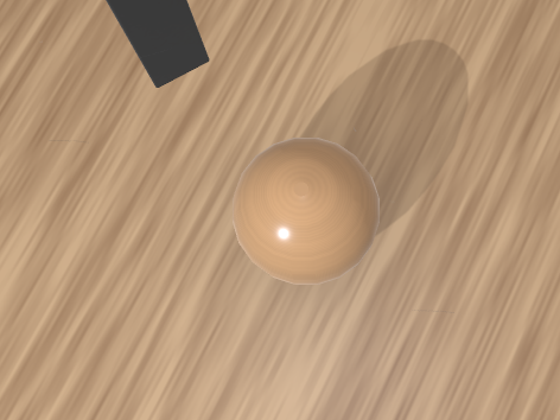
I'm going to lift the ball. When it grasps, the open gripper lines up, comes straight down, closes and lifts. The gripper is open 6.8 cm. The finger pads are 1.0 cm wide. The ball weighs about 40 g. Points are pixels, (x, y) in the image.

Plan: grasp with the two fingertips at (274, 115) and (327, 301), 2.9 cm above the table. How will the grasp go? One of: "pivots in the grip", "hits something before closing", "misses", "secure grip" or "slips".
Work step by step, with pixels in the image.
Way in: clear.
The fingers overlap it by 2.1 cm from their tips.
Width at the pads: 4.8 cm
Once gripped, the pads press on it about 10° from head-on.
Weight: about 40 g
Center of mass: (306, 211), 0.2 cm horizontally from the middle of where it's gripped
The pads can hold that.
Answer: secure grip
